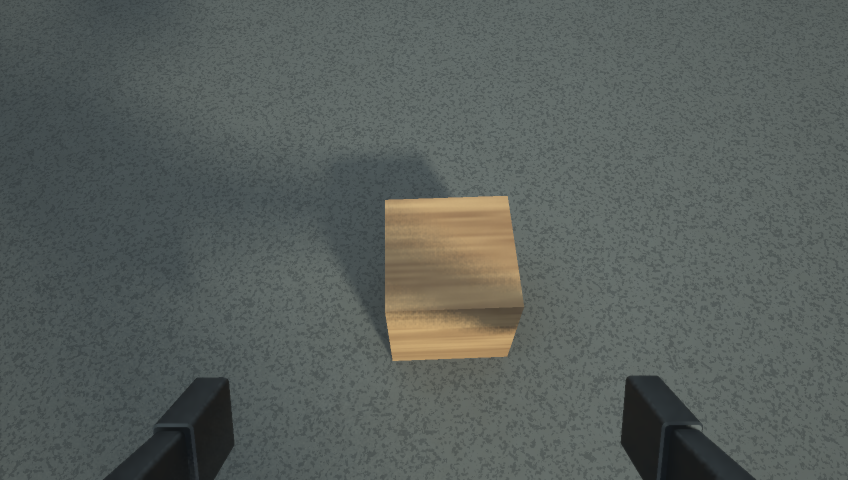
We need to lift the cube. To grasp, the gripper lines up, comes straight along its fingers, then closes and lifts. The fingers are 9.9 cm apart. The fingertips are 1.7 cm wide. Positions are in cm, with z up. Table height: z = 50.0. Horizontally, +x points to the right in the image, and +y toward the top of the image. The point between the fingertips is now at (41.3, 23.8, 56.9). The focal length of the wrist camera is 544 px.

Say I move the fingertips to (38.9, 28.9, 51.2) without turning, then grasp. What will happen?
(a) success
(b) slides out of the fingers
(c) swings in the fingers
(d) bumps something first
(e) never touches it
d

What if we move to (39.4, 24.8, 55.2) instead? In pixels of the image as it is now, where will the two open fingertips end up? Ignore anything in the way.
(190, 392) and (532, 391)

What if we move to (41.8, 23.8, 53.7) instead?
(280, 440) and (607, 439)

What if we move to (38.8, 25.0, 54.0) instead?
(187, 399) and (505, 397)
